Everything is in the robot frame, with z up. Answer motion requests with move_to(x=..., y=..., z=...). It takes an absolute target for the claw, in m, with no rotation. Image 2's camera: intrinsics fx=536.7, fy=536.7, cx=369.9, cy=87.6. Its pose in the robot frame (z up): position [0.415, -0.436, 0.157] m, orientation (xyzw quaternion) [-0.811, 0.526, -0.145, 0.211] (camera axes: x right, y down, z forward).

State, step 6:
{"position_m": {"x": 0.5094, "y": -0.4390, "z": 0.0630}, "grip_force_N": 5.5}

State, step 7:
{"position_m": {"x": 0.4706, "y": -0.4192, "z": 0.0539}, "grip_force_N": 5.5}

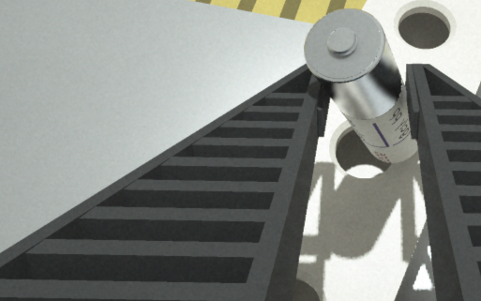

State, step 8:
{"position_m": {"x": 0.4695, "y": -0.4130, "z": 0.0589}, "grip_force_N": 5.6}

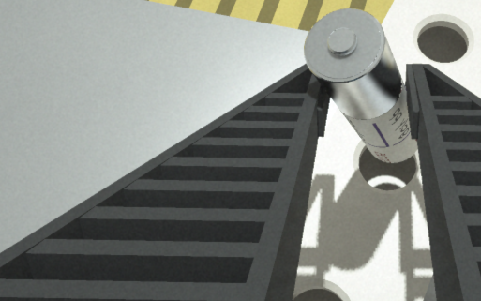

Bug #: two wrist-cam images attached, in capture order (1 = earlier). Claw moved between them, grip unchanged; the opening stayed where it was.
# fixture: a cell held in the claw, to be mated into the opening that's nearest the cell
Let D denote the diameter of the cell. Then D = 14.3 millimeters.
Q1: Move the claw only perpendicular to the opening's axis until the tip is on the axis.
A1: move_to(x=0.4667, y=-0.4130, z=0.0589)

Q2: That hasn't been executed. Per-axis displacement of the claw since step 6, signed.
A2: {"x": -0.0399, "y": 0.0260, "z": -0.0041}

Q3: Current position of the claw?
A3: {"x": 0.4695, "y": -0.4130, "z": 0.0589}

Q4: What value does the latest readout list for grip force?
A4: 5.6 N

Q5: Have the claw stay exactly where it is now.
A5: move_to(x=0.4695, y=-0.4130, z=0.0589)
